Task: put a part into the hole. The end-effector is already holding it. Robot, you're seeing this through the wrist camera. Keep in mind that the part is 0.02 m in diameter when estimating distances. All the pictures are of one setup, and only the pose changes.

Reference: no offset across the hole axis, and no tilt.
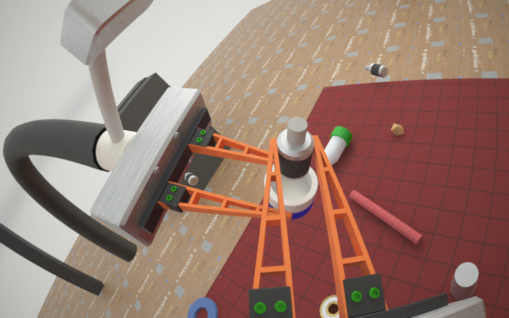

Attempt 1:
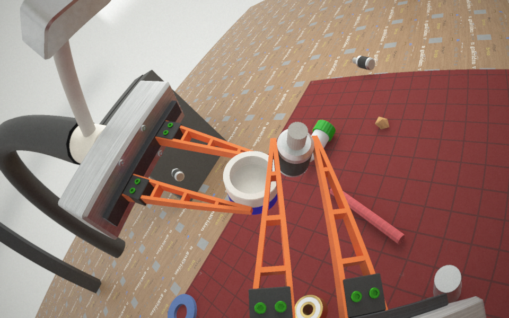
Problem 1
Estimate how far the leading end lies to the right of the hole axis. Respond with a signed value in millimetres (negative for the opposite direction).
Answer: 25.7
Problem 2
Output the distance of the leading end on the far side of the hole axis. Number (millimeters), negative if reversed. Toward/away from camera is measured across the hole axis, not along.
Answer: 4.4
